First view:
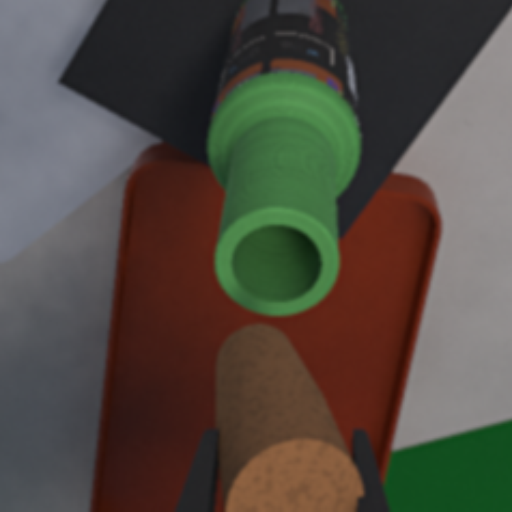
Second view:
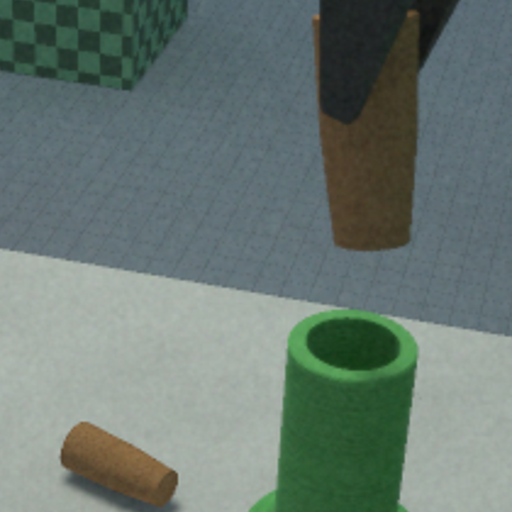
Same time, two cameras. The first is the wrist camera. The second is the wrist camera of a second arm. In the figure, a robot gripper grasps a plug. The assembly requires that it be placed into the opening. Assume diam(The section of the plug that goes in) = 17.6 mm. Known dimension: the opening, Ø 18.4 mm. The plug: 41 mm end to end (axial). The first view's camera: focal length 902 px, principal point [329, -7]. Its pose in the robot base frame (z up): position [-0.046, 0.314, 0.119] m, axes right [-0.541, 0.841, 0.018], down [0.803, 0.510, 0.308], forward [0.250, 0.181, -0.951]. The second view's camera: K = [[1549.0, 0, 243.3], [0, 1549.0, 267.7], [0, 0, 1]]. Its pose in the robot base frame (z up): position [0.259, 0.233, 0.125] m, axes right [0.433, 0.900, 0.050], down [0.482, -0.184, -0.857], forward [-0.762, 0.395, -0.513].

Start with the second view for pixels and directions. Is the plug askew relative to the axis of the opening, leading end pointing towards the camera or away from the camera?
Towards

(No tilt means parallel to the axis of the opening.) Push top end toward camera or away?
toward

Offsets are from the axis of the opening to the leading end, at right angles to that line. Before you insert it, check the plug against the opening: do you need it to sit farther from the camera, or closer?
Farther

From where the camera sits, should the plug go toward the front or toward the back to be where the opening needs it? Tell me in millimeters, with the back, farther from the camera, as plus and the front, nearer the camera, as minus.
+4 mm

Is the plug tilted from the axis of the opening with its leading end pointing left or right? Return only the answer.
Right
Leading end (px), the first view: [255, 362]
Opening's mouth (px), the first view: [276, 264]
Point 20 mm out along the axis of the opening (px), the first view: [272, 329]
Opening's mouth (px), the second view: [353, 343]
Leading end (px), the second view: [371, 241]
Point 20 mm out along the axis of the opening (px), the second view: [362, 253]
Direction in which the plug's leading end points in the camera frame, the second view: [0.05, 0.97, 0.25]
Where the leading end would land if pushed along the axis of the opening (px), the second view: [359, 355]
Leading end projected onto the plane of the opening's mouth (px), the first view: [262, 276]

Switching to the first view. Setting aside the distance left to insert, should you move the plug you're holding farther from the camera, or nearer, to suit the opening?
Nearer

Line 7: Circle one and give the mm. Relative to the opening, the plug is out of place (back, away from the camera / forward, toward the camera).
Back, away from the camera, 3 mm
